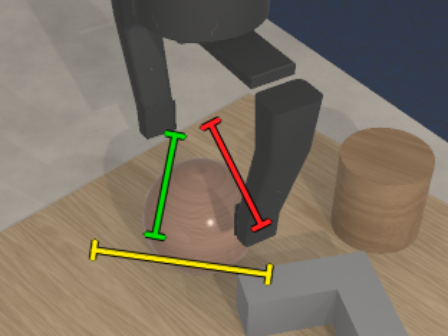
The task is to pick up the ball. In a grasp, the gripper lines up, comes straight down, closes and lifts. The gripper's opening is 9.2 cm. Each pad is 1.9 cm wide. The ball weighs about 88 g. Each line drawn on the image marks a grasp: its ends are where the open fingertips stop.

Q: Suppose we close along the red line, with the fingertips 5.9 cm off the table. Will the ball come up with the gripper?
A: No
